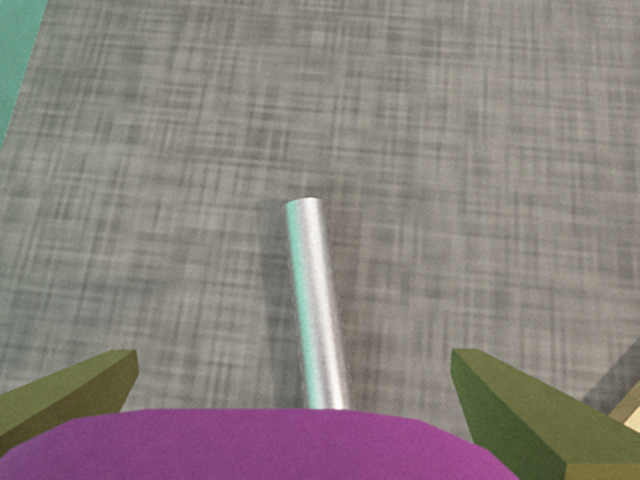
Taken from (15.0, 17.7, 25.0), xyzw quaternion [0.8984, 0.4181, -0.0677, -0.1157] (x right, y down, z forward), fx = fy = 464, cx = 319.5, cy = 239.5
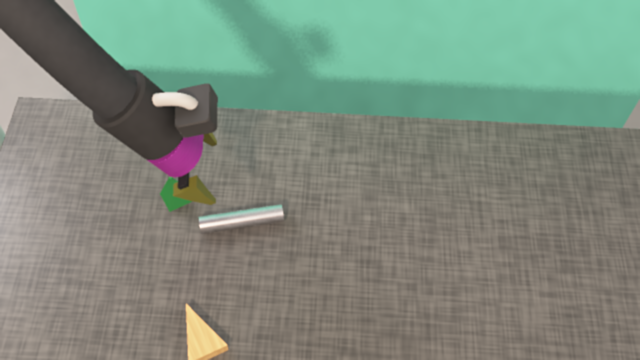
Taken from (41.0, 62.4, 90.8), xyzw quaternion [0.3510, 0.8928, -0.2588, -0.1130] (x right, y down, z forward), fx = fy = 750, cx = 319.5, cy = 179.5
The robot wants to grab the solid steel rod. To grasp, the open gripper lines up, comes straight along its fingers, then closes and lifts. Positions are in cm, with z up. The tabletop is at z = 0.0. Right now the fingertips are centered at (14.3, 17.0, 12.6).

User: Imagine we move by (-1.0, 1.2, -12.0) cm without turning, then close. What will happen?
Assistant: It's held firmly, and lifts cleanly.
